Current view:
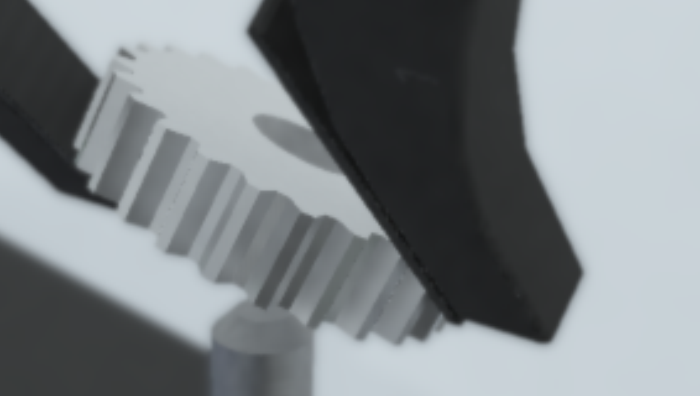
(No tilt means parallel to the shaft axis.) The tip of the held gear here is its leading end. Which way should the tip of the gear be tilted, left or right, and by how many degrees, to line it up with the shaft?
Right, 25 degrees
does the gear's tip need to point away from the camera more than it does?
yes
